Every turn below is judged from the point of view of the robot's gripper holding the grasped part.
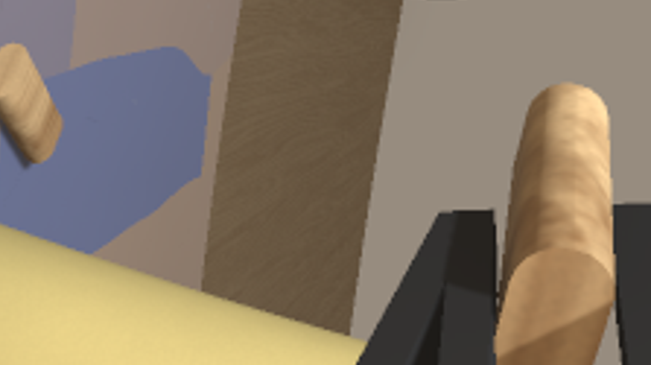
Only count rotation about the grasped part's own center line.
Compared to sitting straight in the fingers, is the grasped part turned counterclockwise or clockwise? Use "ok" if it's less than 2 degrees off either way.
clockwise
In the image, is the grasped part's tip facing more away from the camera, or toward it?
away
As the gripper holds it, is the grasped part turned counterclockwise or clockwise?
clockwise
